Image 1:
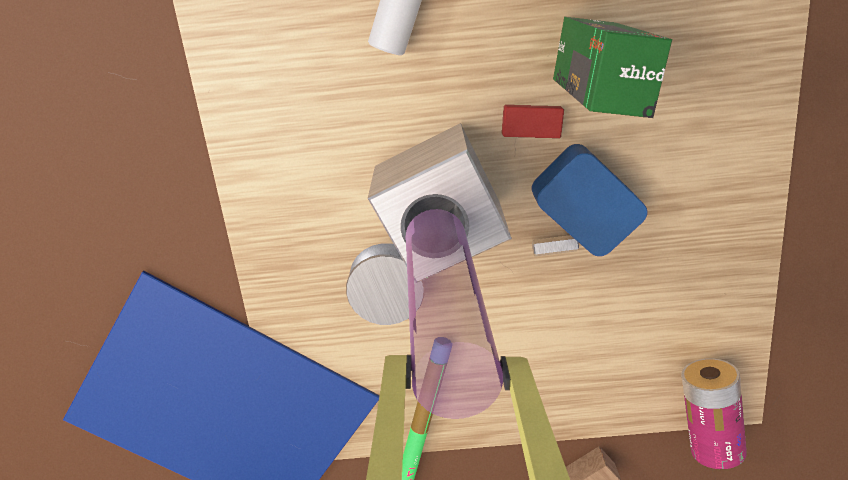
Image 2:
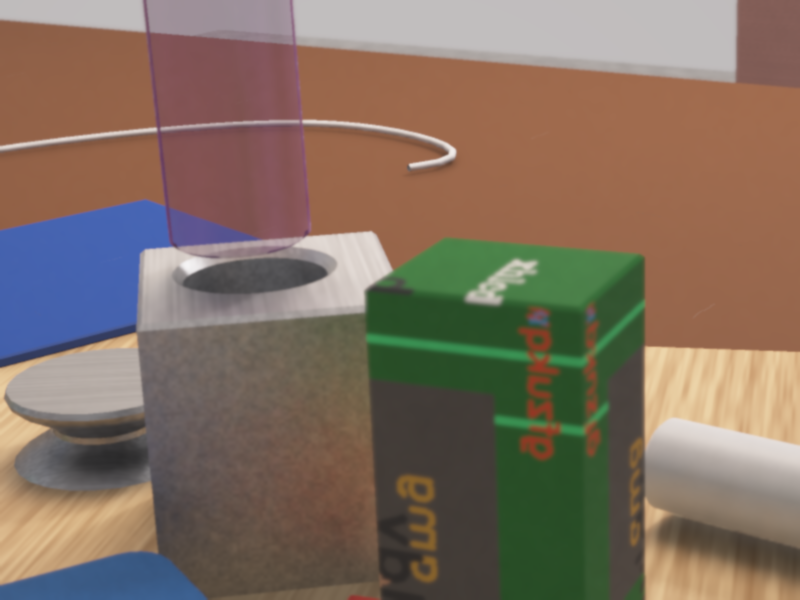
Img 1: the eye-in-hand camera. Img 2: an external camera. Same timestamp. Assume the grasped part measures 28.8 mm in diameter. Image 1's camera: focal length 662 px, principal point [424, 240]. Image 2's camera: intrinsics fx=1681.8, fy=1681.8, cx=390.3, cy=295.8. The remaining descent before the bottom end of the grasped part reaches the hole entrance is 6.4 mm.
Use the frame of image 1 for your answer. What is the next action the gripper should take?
Tilt the grasped part's tail end 2 deg left, pivoting on its leading end. Move the grasped part 2.5 mm to the near side. Then slide it straight in.
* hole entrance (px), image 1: [434, 226]
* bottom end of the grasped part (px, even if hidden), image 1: [435, 236]
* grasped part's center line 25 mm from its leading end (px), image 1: [438, 257]
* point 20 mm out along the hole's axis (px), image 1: [435, 242]
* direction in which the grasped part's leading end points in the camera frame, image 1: [-0.04, -0.38, 0.92]
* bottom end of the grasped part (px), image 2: [240, 238]
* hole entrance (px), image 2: [254, 268]
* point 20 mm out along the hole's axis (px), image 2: [247, 173]
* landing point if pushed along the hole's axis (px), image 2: [243, 268]
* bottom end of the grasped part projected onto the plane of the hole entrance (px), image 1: [435, 231]

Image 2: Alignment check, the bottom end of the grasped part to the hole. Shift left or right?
right

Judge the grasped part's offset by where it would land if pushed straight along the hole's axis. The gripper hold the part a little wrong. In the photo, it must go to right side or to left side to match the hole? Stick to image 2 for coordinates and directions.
Right side
